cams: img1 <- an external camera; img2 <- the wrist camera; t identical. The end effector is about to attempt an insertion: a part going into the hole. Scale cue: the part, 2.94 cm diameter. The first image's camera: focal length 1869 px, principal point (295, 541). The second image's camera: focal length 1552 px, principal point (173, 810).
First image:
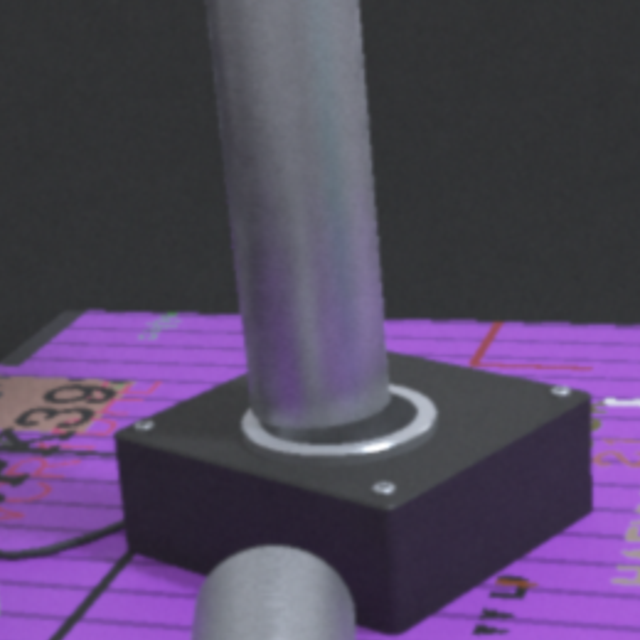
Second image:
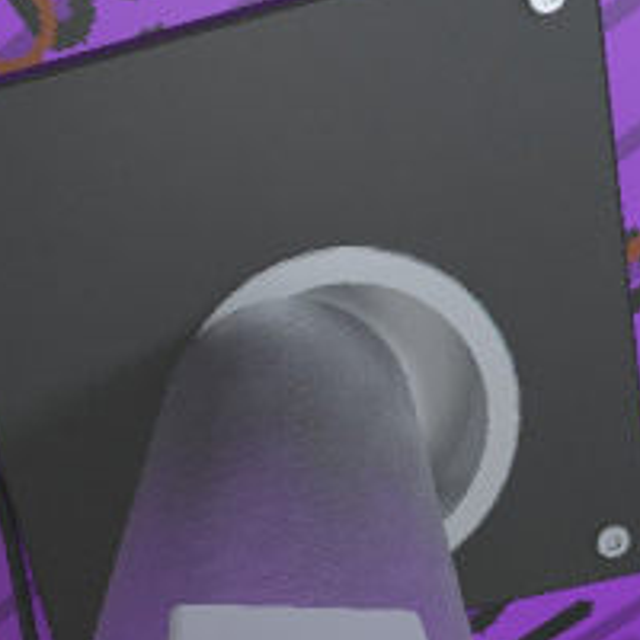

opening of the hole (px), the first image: (338, 415)
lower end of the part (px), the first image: (320, 403)
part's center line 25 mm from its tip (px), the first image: (309, 288)
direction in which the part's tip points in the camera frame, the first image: [0.10, 0.92, 0.39]
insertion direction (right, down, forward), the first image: [0.07, 0.91, 0.42]
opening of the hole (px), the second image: (345, 429)
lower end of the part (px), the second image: (287, 427)
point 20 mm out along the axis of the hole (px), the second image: (357, 481)
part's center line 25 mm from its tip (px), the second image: (285, 495)
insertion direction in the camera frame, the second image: [0.03, -0.49, 0.87]
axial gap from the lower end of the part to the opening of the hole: 0.7 mm
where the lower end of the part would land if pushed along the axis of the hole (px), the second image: (286, 426)
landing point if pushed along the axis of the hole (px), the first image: (320, 406)
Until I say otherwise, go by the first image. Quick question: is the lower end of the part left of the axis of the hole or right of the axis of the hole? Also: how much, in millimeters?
left, 3.6 mm
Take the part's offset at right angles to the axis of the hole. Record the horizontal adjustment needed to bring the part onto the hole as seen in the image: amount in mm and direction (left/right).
3.6 mm right
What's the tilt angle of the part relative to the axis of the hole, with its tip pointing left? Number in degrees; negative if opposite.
-1
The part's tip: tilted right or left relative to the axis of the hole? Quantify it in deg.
right, 1 deg
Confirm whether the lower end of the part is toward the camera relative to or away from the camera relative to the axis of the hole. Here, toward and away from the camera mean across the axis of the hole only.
away
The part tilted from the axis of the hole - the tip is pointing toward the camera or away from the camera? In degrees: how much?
toward, 2 deg
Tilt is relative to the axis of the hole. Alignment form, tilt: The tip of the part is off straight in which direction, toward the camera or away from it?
The tip is off straight by 2° toward the camera.
